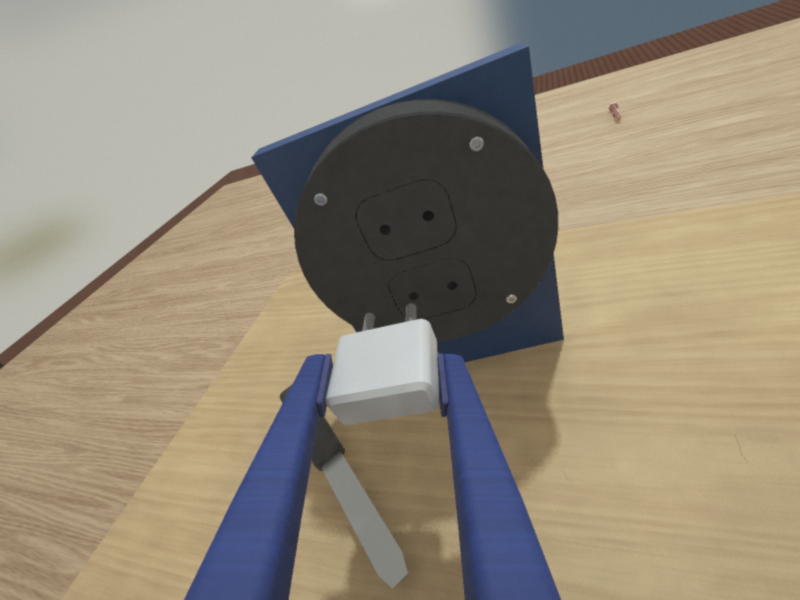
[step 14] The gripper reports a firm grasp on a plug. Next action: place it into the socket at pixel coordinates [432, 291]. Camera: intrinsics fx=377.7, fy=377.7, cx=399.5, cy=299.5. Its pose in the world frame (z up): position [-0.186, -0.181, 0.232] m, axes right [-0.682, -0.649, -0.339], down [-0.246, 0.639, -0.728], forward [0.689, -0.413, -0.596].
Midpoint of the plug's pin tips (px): x=390, y=311
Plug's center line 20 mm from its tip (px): x=387, y=345
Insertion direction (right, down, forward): [0.00, -0.63, 0.77]
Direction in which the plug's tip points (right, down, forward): [0.04, -0.65, 0.76]
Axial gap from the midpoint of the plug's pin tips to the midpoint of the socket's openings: 19 mm
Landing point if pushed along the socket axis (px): x=391, y=284
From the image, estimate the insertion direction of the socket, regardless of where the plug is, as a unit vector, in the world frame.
[0.69, -0.72, 0.00]
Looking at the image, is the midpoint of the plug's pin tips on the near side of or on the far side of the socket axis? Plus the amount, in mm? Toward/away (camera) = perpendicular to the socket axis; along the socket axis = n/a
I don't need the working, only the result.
5 mm to the near side
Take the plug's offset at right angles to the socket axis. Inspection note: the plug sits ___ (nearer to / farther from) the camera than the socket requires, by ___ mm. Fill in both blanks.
Nearer to, 5 mm
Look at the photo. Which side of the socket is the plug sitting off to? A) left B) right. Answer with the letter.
A
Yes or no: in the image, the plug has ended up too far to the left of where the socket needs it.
Yes
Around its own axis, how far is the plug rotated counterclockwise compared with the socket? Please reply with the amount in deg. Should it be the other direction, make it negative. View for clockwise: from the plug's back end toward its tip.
-1
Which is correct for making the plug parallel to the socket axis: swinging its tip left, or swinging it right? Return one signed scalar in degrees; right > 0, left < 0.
-2
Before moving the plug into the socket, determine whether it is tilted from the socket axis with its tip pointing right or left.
Right
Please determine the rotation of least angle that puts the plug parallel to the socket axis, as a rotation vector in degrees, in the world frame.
[0, 0, 3]
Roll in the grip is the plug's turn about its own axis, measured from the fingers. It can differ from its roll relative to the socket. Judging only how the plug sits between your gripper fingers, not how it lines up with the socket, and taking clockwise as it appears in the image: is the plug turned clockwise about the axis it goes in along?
No
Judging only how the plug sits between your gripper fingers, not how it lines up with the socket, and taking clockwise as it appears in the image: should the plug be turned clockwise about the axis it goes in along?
Yes
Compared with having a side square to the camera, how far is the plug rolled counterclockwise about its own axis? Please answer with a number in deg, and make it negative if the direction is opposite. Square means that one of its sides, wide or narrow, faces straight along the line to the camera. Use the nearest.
24
